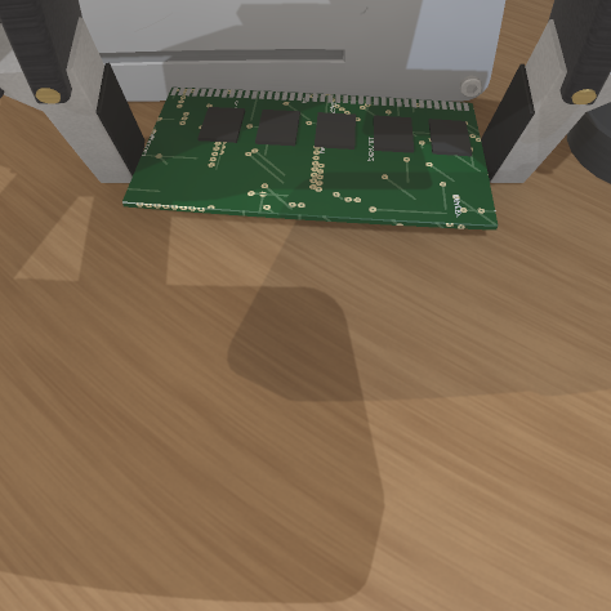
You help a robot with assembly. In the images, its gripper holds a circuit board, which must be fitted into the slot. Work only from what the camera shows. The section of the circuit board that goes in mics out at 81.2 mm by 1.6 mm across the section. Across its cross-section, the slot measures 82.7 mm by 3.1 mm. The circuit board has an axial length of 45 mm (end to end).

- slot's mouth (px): (186, 57)
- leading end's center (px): (320, 95)
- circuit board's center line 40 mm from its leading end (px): (309, 200)
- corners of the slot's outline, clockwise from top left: (42, 57), (341, 51), (341, 61), (45, 66)
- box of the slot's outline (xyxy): [42, 51, 341, 66]
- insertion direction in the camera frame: [0.00, -0.65, 0.76]
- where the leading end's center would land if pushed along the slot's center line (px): (320, 87)
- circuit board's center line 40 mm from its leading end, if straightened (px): (325, 201)

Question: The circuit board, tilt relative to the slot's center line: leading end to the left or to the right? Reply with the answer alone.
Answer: right

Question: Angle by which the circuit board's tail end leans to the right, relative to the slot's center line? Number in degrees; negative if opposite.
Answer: -5

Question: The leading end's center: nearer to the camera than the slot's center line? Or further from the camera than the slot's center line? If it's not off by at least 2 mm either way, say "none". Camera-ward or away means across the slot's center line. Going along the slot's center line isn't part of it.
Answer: further
